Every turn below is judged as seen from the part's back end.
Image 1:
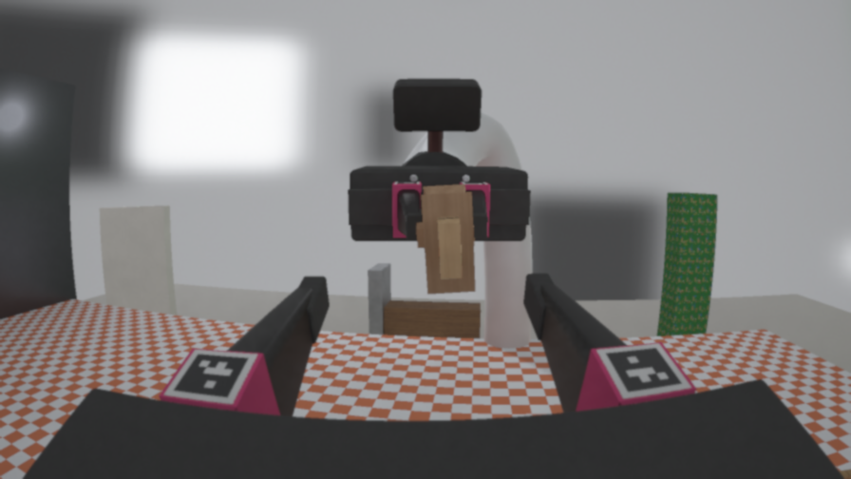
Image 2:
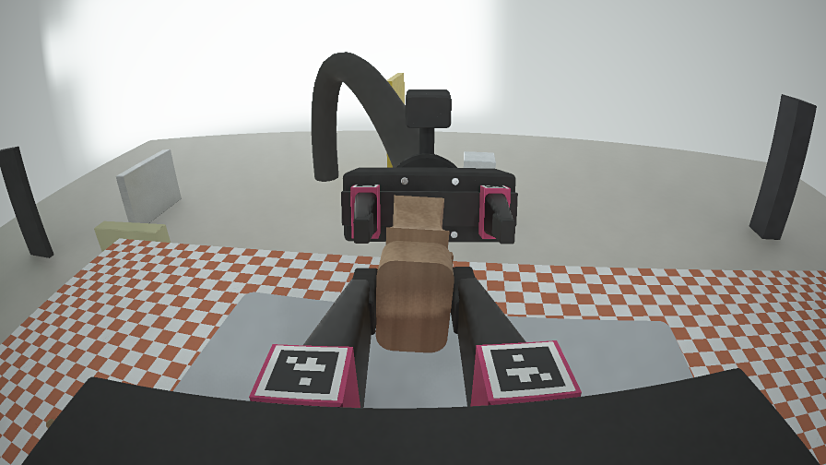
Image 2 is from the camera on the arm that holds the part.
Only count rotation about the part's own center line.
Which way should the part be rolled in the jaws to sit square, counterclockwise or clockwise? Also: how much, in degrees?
counterclockwise, 4°
